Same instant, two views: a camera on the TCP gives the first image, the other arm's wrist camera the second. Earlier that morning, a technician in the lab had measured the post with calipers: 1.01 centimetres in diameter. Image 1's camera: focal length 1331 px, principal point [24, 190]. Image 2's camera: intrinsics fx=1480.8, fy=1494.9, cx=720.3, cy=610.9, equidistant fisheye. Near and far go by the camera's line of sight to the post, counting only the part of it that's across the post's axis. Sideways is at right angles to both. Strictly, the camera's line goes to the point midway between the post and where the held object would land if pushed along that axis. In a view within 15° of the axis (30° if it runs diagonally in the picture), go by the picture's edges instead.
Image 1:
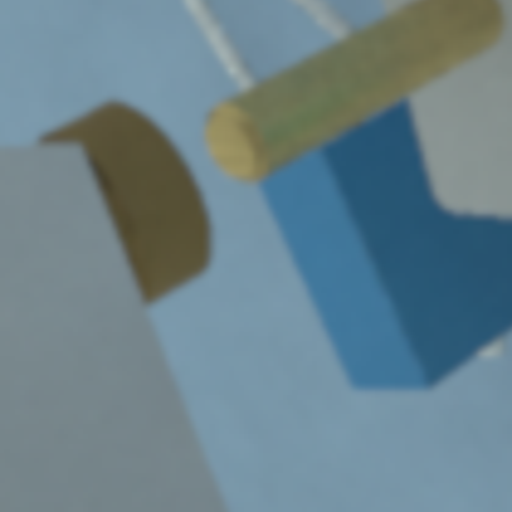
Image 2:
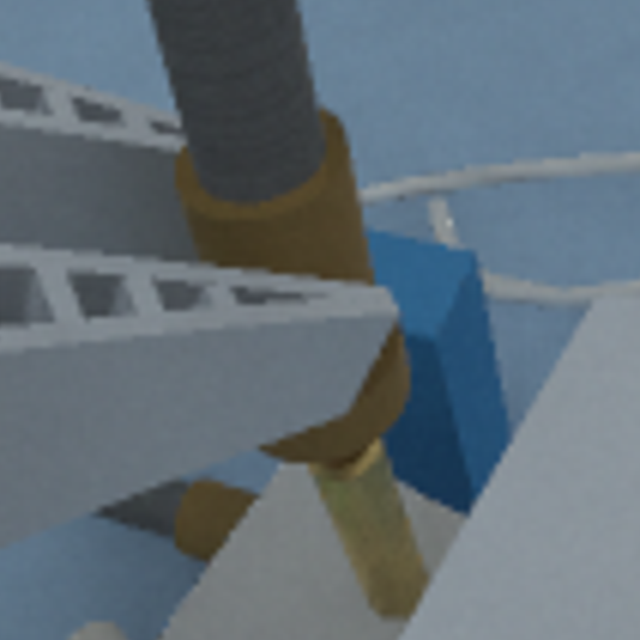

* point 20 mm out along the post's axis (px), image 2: [306, 351]
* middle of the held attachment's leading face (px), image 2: [321, 390]
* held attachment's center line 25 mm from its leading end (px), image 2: [282, 242]
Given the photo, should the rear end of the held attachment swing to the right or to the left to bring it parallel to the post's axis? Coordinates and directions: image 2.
left
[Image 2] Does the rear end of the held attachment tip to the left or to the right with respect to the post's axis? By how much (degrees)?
right, 4°
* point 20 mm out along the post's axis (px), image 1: [95, 221]
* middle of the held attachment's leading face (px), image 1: [151, 189]
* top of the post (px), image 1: [229, 147]
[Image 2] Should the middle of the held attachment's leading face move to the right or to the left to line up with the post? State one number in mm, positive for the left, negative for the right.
0
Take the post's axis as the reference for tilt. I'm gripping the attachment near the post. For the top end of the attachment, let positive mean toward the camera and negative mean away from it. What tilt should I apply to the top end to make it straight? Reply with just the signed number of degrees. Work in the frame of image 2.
5
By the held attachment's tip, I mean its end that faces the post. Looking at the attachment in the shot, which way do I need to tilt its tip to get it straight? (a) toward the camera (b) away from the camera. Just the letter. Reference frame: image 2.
b
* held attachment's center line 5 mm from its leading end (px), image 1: [115, 209]
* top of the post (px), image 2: [340, 441]
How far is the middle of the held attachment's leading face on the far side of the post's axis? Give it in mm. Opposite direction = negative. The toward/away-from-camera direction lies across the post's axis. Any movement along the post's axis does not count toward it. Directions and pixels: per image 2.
0
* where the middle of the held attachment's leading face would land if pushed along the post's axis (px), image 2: [340, 442]
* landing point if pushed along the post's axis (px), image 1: [229, 146]
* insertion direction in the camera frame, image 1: [0.79, -0.41, 0.45]
